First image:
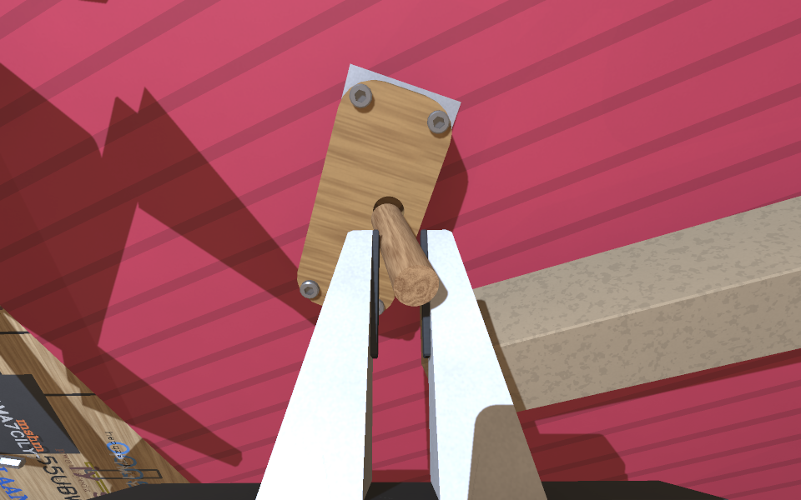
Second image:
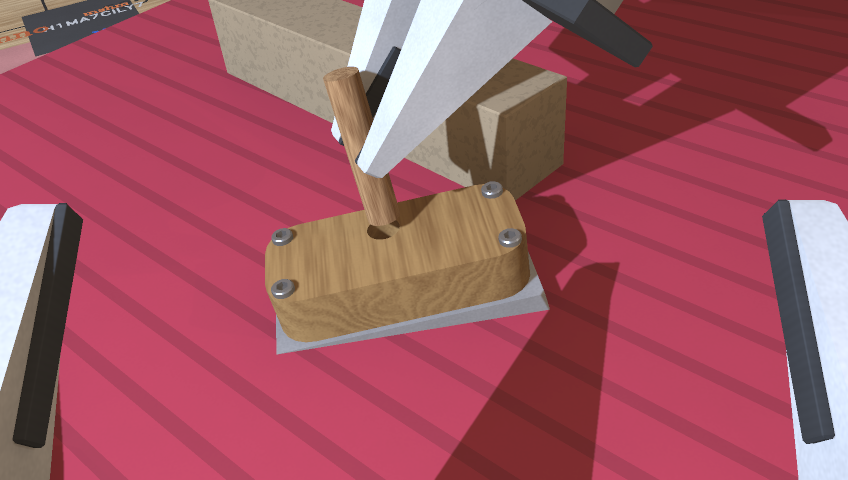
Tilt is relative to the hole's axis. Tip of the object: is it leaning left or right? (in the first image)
Left.
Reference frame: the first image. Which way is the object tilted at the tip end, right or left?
Left
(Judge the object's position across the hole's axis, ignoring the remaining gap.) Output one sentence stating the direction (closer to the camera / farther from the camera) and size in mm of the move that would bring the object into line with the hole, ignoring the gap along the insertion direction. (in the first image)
Move it 1.0 mm closer to the camera.
